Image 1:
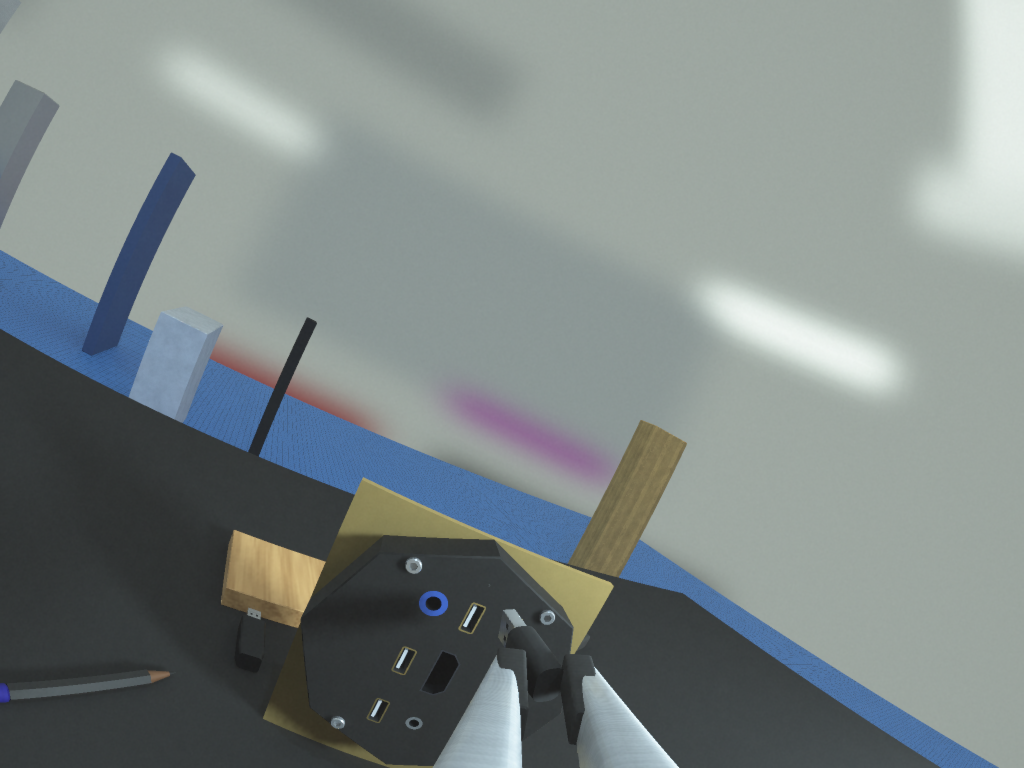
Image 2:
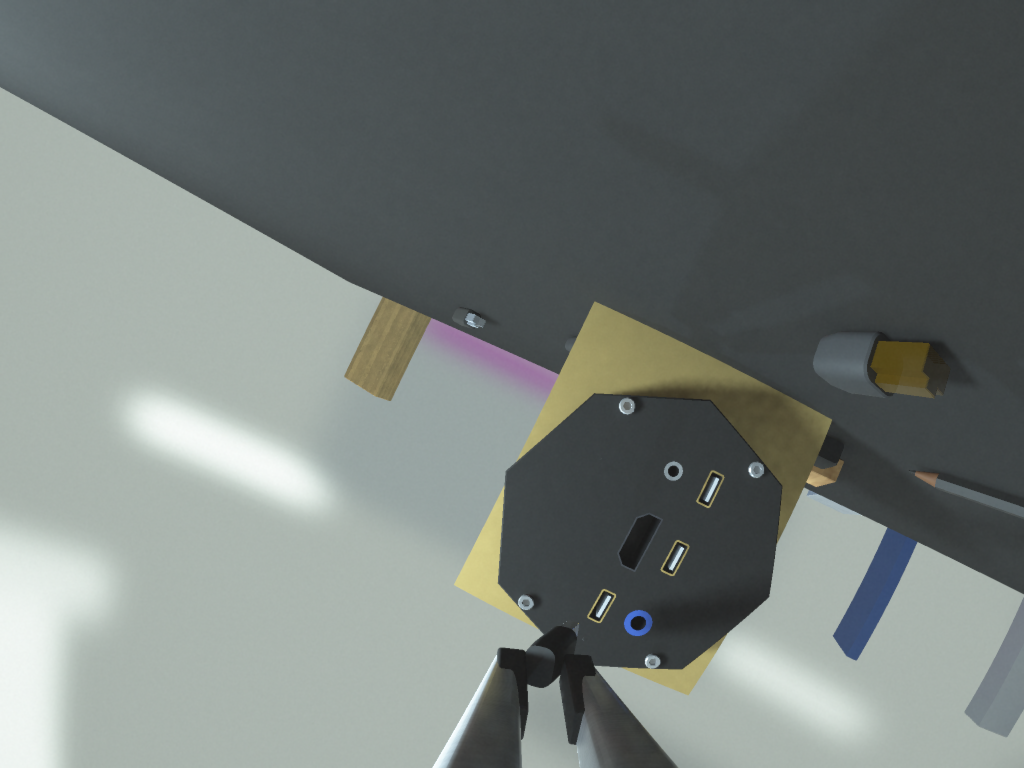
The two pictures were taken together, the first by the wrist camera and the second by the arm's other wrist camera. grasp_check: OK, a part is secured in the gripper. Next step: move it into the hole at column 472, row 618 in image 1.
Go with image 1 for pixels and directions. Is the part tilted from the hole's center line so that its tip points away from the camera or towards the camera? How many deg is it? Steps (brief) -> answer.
Tip at (506, 623)
30 mm back along its center line: (541, 674)
If it were straight, that would be at (520, 669)
The difference has a component of 11.1 px away from the camera
At about 2.57 px/mm, that's 11.1 / 2.57 = 4.3 mm
Its tail end leans asin(4.3 / 30) = 8° that way, so its tip points towards the camera
=> 8° towards
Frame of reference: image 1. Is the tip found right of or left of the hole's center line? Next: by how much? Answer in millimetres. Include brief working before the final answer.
Tip at (506, 623), hole at (472, 618)
Gap along the axis ≈ 16.4 mm
Pushed straight in, it lands at (500, 602)
Its miss has a component of 30.9 px right
Scale that way ≈ 2.64 px/mm
Offset = 30.9 / 2.64 = 11.7 mm
=> 11.7 mm right
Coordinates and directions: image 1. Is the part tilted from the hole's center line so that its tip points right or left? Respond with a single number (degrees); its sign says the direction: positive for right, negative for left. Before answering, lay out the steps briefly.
Tip at (506, 623)
30 mm back along its center line: (541, 674)
If it were straight, that would be at (520, 669)
The difference has a component of 19.8 px right
At about 3.32 px/mm, that's 19.8 / 3.32 = 6.0 mm
Its tail end leans asin(6.0 / 30) = 12° that way, so its tip points left
=> -12
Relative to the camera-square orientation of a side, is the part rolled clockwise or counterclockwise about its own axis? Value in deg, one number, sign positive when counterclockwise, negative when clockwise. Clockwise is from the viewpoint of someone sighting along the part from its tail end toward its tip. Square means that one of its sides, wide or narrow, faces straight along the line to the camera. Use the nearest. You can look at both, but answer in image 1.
-35
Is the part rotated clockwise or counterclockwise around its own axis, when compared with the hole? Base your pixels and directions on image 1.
Counterclockwise
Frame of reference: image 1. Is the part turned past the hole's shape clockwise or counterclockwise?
counterclockwise
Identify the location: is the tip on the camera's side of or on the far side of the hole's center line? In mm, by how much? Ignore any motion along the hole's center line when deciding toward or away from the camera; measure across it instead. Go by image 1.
4.3 mm to the camera's side
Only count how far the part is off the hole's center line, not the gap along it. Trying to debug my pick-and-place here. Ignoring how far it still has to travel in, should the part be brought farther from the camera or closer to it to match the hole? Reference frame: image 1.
Farther
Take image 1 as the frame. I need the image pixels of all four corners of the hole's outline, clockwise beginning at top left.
(473, 603), (484, 607), (471, 633), (459, 628)
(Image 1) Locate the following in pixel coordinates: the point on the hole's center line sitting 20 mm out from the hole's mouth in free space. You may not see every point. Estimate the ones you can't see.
(476, 645)
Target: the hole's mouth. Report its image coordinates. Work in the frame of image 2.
(601, 606)
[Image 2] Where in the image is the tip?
(570, 636)
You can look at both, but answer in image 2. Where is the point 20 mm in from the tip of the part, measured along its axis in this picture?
(554, 652)
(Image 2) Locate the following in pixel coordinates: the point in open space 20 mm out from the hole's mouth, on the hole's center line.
(602, 624)
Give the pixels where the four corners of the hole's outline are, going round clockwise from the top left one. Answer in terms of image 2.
(603, 590), (614, 595), (599, 622), (588, 616)
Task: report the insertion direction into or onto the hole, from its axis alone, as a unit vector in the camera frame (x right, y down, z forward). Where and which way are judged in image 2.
[0.16, 0.09, 0.98]
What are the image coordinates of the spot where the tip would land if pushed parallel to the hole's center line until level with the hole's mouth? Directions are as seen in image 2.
(573, 621)
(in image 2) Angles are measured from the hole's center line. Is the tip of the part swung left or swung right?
It's swung right.
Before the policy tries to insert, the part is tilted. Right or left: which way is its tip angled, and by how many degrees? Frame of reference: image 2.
Right, 13 degrees
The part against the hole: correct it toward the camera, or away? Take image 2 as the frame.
toward the camera
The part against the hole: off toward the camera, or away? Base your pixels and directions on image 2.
away
